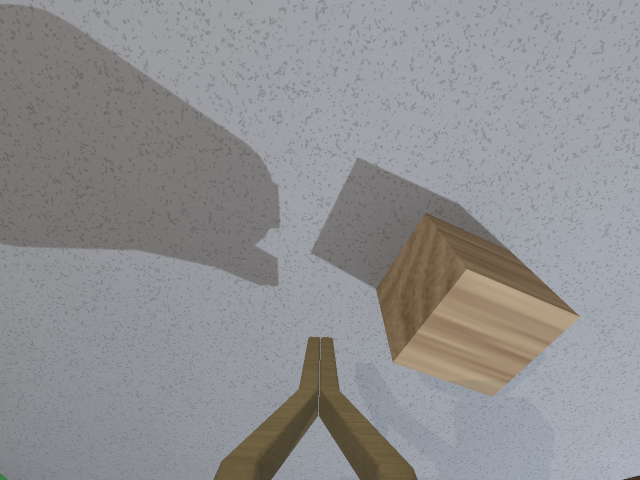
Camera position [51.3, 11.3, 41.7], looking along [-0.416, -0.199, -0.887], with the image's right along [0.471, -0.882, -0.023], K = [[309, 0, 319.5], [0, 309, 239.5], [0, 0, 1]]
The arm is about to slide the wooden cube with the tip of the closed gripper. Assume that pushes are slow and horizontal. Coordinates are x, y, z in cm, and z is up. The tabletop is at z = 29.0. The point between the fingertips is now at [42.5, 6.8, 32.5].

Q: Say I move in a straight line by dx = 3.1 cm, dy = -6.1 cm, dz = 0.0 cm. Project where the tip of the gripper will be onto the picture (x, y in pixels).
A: [487, 357]

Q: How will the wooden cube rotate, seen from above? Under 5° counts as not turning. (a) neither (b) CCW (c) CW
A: b

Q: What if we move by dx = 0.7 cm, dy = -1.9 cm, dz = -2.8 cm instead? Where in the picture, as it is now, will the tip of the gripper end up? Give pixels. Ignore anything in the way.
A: [362, 312]

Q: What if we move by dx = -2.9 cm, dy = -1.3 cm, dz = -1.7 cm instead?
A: [317, 370]

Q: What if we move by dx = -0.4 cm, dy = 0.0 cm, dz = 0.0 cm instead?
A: [316, 356]
